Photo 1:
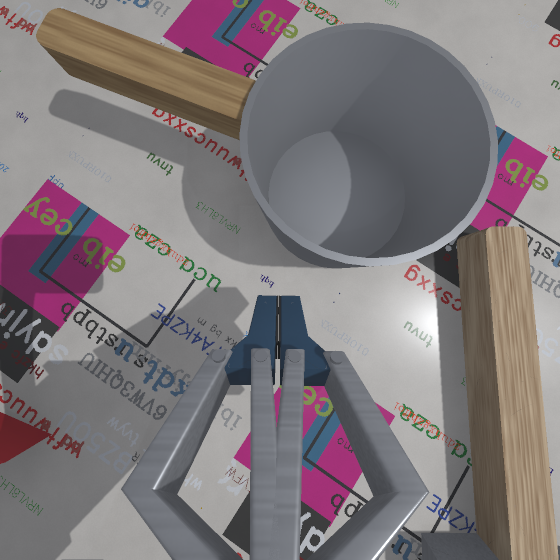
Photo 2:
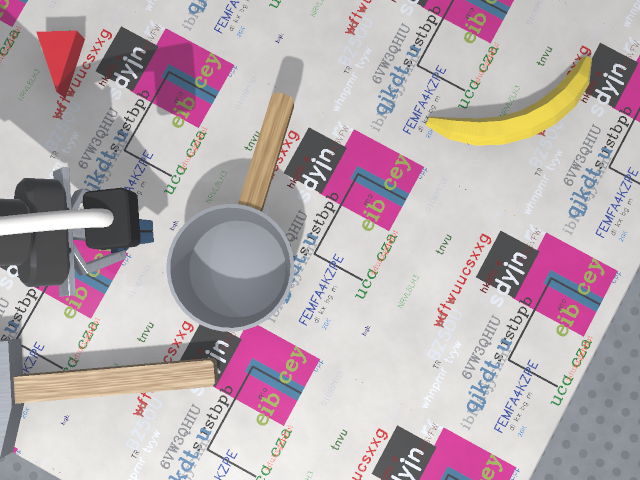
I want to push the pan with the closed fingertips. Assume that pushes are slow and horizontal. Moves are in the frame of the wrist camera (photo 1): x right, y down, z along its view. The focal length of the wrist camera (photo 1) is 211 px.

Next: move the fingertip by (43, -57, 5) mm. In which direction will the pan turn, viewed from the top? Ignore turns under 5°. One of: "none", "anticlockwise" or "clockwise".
anticlockwise

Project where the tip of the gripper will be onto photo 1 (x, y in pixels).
(359, 196)

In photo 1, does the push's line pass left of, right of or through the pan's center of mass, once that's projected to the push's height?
Right of it
